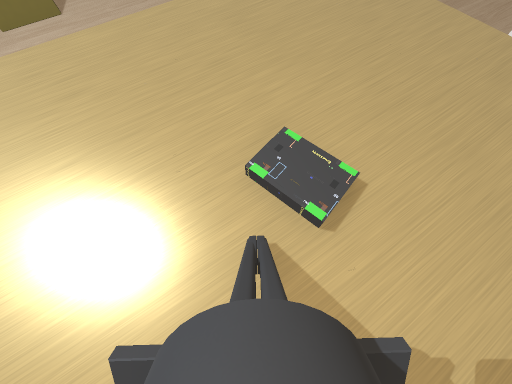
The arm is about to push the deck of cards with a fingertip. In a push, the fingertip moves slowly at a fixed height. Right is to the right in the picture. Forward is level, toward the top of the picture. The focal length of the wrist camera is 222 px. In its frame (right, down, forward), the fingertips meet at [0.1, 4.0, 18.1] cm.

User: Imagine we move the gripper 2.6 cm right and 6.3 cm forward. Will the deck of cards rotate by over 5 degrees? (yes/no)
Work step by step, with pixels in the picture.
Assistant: The push goes from [256, 240] to [284, 174].
In the picture, it goes mostly up.
The center of mass is at [300, 173].
The push's line passes left of the center of mass.
Pushing up, left of the center of mass, turns it clockwise.
Answer: yes
